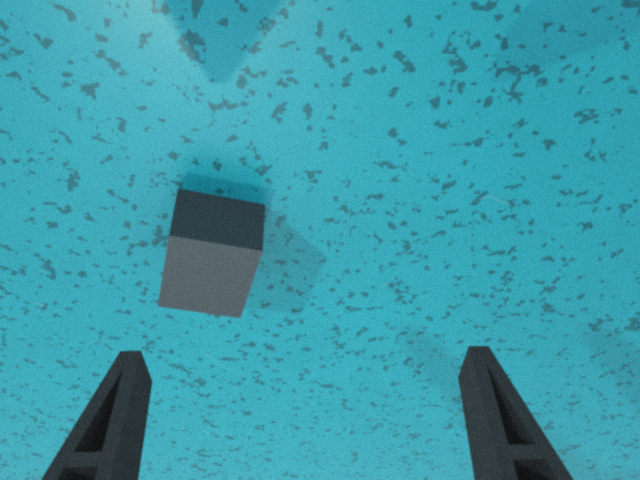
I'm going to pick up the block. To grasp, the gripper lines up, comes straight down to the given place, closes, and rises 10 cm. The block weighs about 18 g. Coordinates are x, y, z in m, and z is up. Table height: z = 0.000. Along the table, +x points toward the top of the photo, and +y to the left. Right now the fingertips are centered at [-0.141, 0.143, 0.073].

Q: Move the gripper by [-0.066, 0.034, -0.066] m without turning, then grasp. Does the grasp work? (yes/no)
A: no

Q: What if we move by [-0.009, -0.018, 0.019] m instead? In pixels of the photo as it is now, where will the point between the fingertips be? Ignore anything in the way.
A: [397, 468]

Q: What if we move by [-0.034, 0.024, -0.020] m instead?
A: [220, 365]

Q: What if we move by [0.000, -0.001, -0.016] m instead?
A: [308, 303]
